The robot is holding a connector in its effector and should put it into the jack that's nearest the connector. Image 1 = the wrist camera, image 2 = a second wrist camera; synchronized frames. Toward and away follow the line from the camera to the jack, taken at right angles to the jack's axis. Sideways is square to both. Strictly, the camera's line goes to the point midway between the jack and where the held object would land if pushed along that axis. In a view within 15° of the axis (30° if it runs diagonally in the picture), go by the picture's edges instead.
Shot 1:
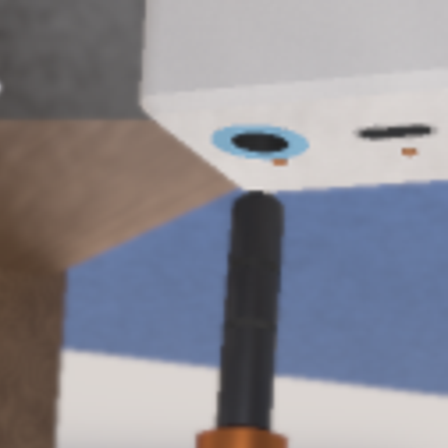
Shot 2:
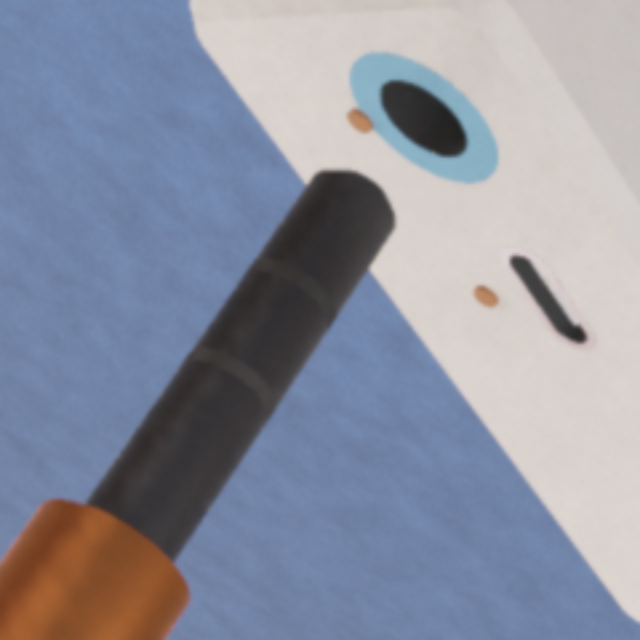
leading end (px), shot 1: [259, 198]
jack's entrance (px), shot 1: [260, 142]
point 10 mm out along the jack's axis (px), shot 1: [257, 220]
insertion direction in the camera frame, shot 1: [0.00, -0.98, 0.18]
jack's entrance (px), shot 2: [423, 118]
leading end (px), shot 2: [360, 193]
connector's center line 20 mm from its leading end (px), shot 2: [202, 426]
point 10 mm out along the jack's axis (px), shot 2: [338, 224]
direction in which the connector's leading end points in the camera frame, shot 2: [0.46, -0.73, 0.50]
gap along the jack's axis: 7.1 mm
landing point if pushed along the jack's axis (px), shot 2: [420, 118]
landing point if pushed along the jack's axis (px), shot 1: [261, 143]
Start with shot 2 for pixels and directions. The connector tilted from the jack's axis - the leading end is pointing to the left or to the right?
left
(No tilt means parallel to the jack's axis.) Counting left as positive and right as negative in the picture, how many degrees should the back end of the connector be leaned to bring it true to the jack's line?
4°
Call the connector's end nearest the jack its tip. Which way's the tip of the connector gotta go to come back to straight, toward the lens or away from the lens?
Toward
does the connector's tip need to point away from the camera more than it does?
no
